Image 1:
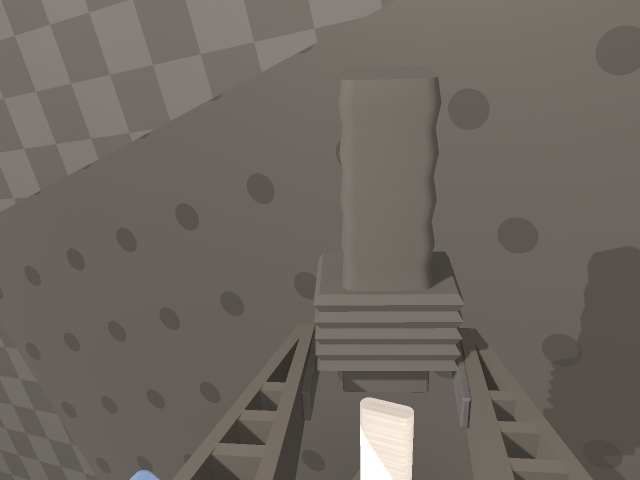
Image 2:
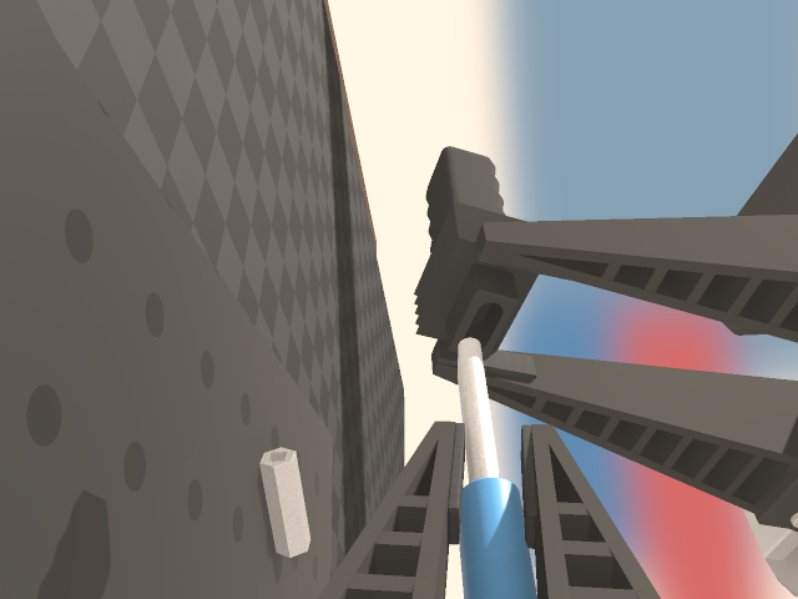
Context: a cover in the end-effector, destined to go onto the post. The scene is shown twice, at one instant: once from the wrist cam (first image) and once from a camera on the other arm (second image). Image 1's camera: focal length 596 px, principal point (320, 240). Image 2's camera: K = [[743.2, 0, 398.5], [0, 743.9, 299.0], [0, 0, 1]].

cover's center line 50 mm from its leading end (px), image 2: (461, 191)
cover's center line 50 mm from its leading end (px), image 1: (387, 121)
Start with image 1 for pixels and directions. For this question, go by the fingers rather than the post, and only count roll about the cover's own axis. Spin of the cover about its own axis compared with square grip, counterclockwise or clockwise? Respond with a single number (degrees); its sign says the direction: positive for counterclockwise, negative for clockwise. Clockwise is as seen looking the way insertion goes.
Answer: 3.2
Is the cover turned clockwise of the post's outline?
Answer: No.
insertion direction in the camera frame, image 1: [0.03, 0.91, 0.40]
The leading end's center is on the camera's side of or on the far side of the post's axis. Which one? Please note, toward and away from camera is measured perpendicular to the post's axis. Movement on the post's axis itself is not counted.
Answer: camera's side
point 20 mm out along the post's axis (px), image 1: (387, 324)
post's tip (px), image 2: (468, 361)
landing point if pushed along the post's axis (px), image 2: (488, 362)
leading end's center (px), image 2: (482, 327)
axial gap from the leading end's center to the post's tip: 9.8 mm
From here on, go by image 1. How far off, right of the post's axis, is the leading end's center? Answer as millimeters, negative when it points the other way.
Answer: -0.5
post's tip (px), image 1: (386, 407)
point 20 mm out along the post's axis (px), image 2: (460, 292)
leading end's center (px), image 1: (384, 379)
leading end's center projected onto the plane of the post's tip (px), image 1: (384, 419)
